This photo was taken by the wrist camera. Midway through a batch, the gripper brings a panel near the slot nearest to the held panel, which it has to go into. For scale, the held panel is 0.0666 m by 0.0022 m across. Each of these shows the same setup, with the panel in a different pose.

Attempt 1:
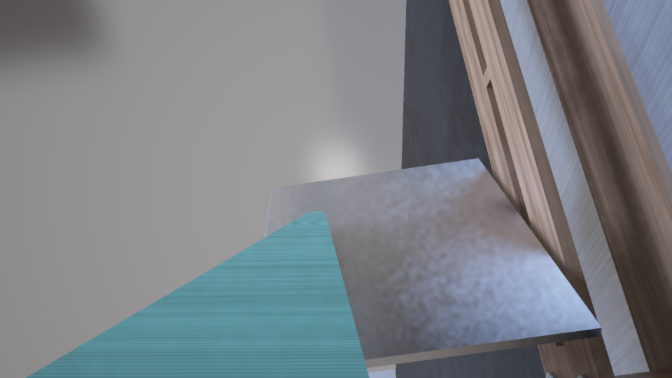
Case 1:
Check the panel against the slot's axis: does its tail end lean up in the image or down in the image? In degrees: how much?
down, 1°

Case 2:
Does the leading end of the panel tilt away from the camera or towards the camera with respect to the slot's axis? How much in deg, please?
towards, 1°

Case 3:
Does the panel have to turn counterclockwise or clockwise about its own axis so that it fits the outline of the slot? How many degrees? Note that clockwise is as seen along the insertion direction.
clockwise, 40°

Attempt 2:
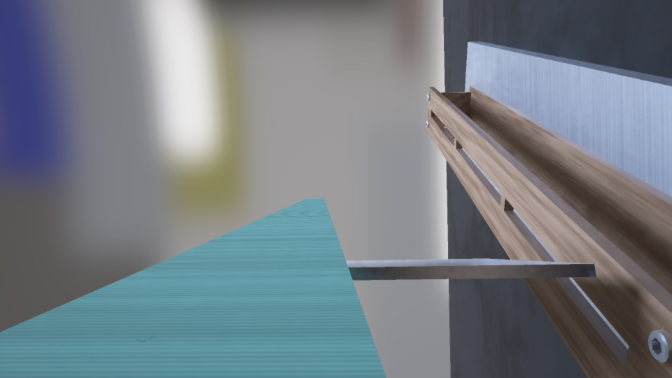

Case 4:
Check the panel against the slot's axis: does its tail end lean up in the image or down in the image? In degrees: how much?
0°

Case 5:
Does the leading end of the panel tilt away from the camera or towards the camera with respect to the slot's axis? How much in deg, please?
0°

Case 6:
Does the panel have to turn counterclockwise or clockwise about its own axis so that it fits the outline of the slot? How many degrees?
clockwise, 28°
